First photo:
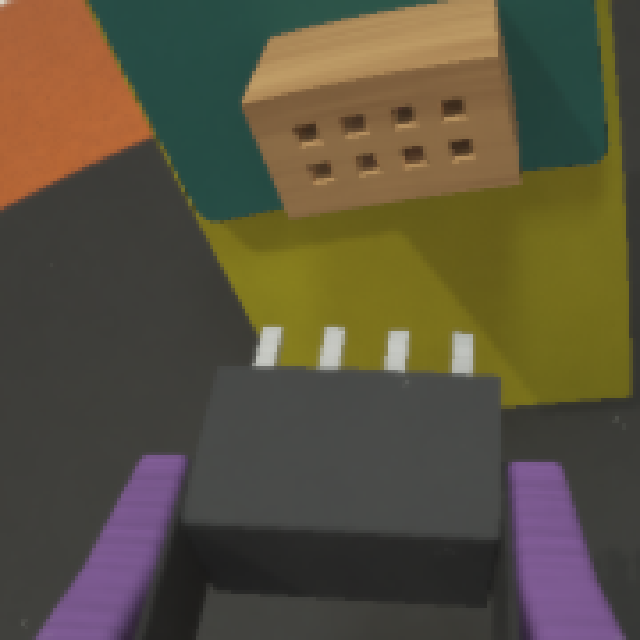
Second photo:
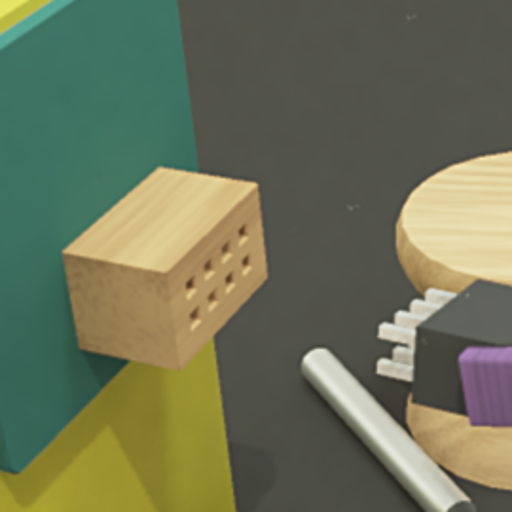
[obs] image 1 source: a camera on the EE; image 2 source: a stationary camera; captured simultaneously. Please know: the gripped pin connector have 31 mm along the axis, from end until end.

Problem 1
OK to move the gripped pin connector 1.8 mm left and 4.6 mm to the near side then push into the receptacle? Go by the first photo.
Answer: Not yet. Roll the gripped pin connector 13° counterclockwise, as seen from its tail end. Then make that move, and guide it straight in.
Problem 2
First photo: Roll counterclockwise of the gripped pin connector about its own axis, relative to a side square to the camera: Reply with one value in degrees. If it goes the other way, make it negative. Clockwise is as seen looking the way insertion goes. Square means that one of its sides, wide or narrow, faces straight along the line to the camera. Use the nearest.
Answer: 7
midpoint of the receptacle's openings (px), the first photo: [384, 141]
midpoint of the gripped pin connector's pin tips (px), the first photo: [368, 356]
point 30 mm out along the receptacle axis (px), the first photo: [368, 256]
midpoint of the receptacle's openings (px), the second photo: [219, 275]
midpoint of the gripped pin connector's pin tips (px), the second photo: [404, 329]
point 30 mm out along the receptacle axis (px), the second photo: [340, 298]
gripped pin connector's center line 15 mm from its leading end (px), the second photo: [469, 344]
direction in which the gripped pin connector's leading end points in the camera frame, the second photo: [-0.88, -0.18, 0.43]
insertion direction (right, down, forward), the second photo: [-0.89, -0.16, 0.42]
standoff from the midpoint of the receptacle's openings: 44.6 mm
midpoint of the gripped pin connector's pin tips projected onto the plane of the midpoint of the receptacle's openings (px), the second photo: [222, 293]
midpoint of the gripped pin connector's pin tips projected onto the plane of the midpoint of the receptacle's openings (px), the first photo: [392, 164]
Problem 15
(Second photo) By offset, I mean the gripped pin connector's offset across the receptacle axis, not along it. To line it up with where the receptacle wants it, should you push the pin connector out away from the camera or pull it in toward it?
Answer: Pull in
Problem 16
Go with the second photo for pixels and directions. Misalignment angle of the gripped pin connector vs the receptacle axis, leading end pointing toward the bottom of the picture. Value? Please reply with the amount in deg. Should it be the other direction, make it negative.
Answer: -1
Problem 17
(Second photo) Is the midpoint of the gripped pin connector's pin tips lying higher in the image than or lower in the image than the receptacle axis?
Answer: lower
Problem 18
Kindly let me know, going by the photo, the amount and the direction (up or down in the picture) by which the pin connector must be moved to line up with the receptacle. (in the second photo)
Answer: Up, 3.9 mm
